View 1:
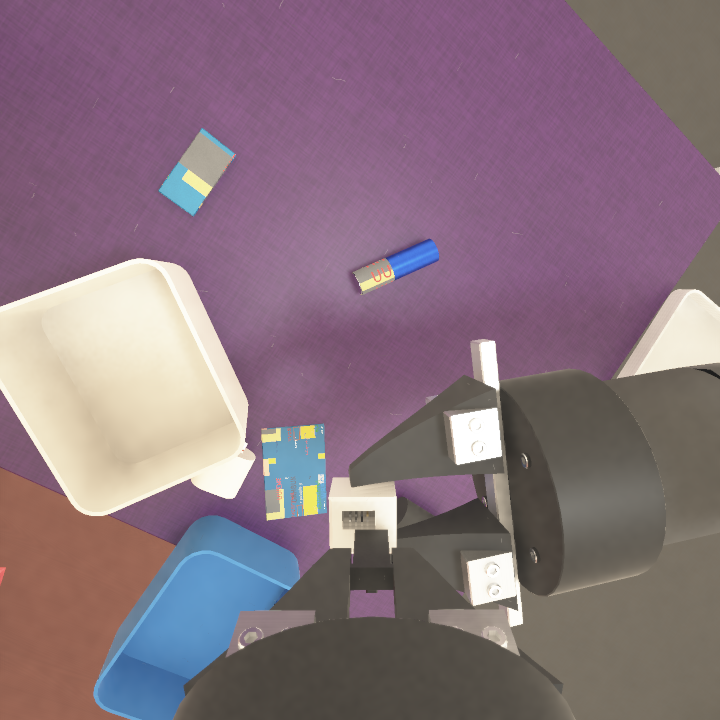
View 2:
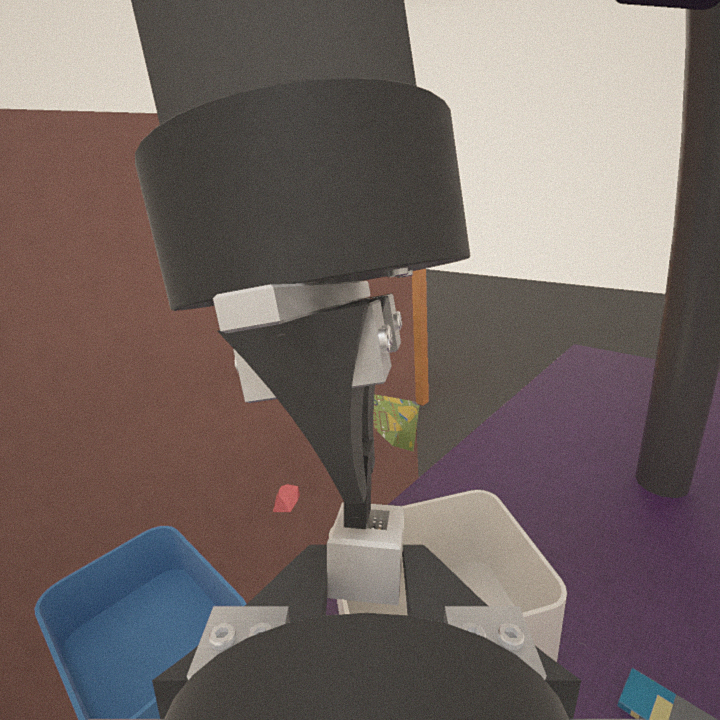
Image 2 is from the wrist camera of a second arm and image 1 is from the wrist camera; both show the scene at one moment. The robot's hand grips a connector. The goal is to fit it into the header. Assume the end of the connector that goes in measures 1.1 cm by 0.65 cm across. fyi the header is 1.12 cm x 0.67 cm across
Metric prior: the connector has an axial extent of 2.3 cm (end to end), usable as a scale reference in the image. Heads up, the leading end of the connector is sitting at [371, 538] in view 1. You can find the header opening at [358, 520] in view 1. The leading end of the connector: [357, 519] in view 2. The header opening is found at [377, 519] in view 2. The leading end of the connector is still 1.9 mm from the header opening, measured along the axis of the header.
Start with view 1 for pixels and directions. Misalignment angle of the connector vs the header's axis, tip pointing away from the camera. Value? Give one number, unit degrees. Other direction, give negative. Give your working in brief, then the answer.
If it were straight, the connector would be seen about 29° from end-on
It's seen about 29° from end-on
Its back end leans 29 - 29 = 0°
Answer: 0
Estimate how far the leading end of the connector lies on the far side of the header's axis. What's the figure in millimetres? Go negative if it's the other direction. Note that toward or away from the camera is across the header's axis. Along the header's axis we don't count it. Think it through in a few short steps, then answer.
View 1: tip at [371, 538], header at [358, 520]
View 2: tip at [357, 519], header at [377, 519]
Let g be the gap along the axis, d the offset away from view 1's camera, and s the offset to the right in view 1
s ≈ 4.4 mm
In view 1 it looks 5.5 mm out along the axis: 0.45 g + 0.89 d - 0.03 s = 5.5
In view 2 it looks -0.2 mm out along the axis: 0.87 g + 0.06 d - 0.49 s = -0.2
Solving: g = 1.9 mm, d = 5.4 mm
Answer: +5.4
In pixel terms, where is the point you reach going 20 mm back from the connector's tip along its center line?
[371, 573]
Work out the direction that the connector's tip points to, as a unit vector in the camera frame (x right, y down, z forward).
[0.01, -0.12, 0.99]
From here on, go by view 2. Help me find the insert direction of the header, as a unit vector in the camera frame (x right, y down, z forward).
[-0.02, 0.98, 0.18]
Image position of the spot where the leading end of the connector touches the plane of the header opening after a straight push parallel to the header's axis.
[357, 525]
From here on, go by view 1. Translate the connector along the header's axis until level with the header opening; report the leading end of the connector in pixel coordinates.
[371, 535]
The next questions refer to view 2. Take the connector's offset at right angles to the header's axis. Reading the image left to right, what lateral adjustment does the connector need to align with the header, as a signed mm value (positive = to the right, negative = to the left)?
+5.9 mm
